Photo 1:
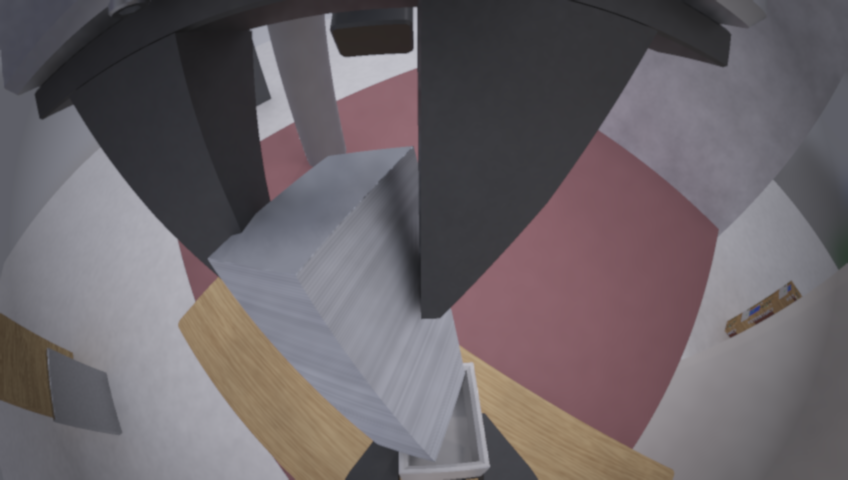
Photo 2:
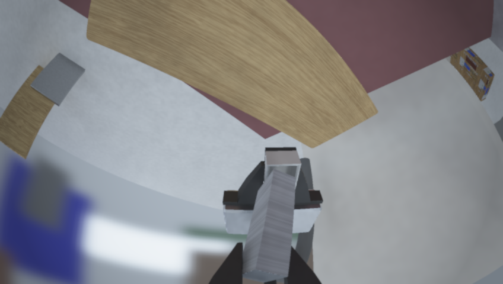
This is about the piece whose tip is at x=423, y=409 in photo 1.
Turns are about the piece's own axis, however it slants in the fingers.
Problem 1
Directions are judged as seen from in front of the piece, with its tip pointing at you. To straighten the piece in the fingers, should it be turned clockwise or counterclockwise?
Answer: clockwise
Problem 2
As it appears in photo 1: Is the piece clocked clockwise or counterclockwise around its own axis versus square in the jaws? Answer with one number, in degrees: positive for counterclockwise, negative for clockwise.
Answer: -22
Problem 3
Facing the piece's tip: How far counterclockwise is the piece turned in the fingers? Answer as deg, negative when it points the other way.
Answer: +22
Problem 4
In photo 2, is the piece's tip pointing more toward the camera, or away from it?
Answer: away
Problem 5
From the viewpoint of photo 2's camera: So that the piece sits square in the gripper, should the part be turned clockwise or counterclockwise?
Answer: counterclockwise
